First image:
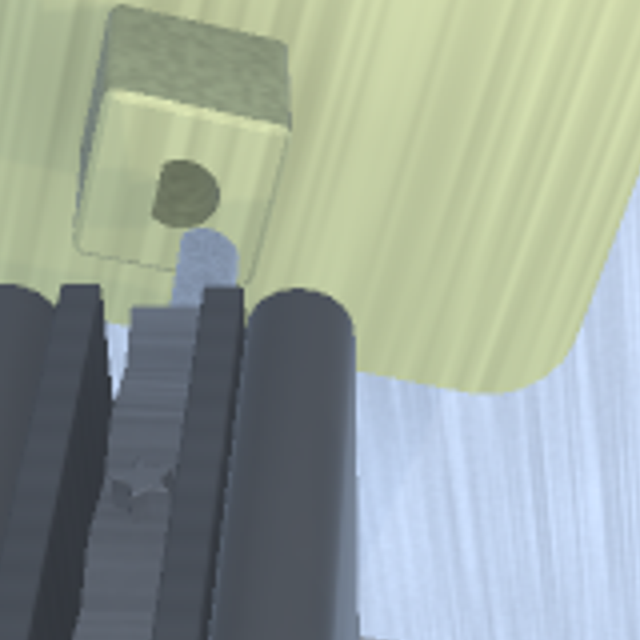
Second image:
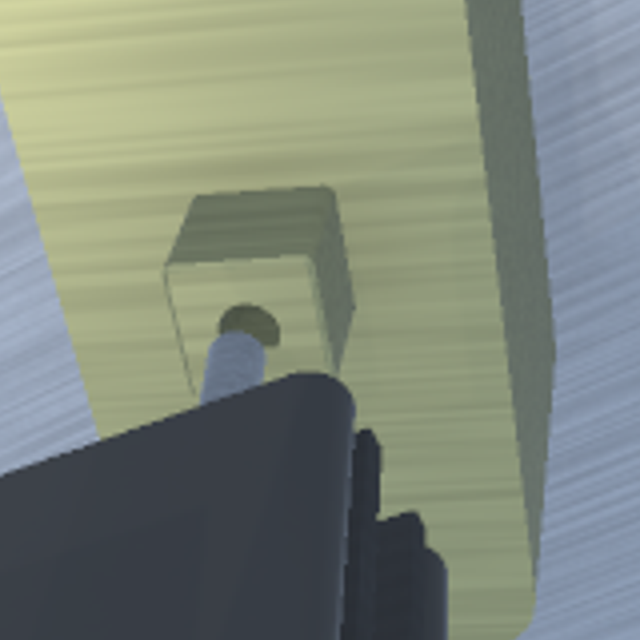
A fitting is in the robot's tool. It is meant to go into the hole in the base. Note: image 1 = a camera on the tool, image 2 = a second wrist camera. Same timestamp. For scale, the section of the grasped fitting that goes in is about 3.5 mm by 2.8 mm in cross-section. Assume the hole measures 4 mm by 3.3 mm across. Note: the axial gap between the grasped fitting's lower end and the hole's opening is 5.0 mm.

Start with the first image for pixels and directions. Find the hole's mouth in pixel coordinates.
(180, 194)
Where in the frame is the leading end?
(204, 256)
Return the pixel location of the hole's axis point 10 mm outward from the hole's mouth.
(178, 298)
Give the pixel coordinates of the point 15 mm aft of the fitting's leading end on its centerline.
(175, 444)
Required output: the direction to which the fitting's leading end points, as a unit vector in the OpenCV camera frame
[0.01, -0.68, 0.73]
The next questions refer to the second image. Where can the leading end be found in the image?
(237, 354)
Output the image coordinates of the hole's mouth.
(249, 332)
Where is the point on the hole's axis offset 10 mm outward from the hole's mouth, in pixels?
(221, 417)
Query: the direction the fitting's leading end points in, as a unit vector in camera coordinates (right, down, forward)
[0.01, -0.68, 0.73]
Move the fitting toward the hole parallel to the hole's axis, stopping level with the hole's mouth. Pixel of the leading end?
(250, 313)
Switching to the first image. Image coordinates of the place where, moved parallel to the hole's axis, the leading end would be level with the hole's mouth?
(204, 205)
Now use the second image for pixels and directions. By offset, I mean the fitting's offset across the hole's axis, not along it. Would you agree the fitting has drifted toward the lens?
Yes
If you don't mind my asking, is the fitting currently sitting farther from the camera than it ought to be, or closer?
closer
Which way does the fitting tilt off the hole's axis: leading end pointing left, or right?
left
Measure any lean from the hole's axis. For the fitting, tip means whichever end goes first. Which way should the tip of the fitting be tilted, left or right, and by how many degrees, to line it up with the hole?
Right, 5.6 degrees
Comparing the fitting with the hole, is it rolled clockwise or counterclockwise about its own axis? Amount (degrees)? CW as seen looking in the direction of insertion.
15.4° counterclockwise
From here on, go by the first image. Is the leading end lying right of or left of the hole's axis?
right
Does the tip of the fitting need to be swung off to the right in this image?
No.
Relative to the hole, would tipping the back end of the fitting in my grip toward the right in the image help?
Yes
